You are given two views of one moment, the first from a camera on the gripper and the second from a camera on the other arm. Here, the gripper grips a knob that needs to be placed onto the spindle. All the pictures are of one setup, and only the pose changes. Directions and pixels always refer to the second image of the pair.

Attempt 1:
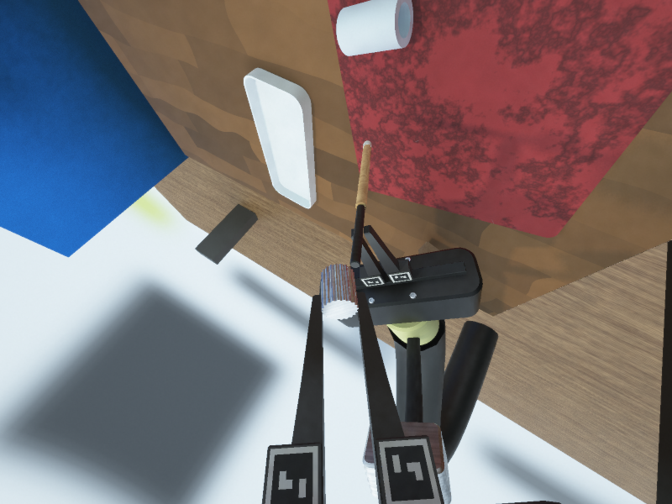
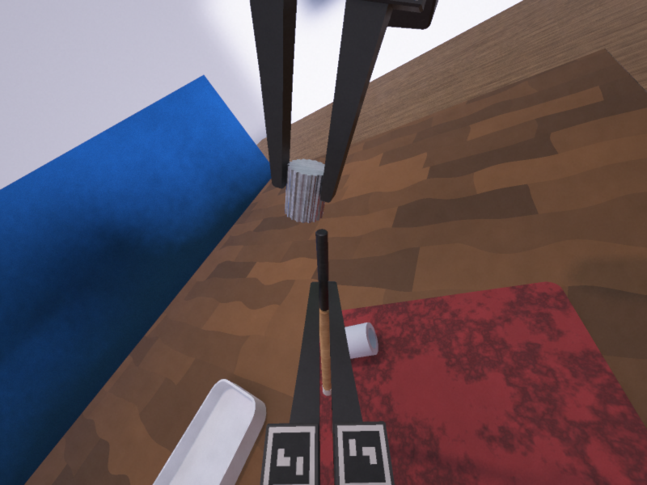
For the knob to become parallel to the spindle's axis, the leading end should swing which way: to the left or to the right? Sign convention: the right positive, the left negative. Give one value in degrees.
9.8
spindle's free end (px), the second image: [321, 231]
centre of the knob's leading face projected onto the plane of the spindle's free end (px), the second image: [305, 227]

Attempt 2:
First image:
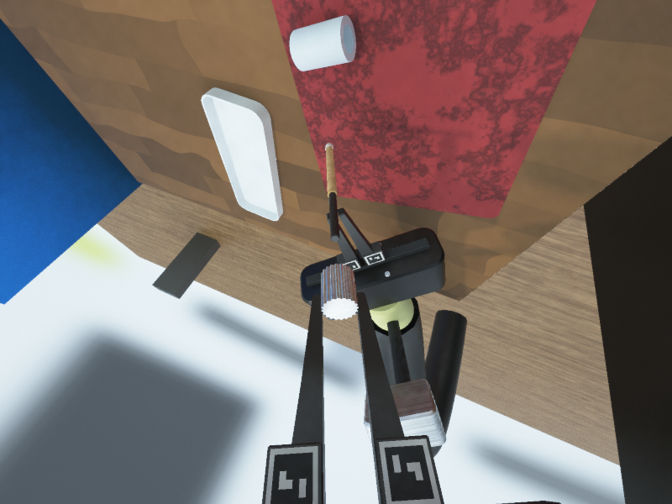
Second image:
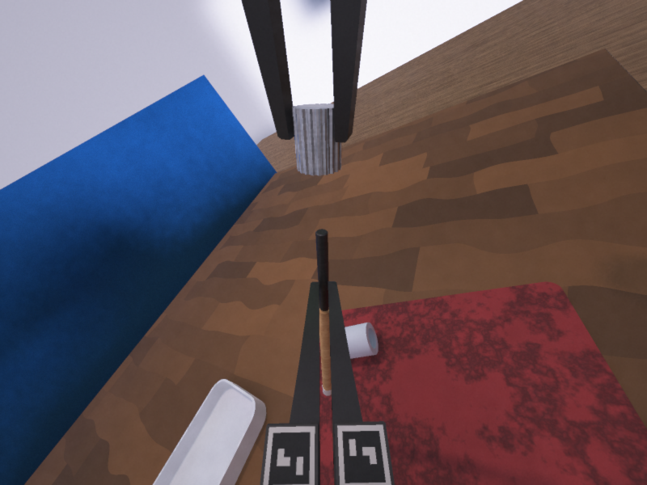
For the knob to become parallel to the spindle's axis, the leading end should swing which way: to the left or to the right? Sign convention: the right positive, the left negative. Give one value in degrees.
0.0
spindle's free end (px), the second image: [321, 231]
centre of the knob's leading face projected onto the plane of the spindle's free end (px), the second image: [321, 231]
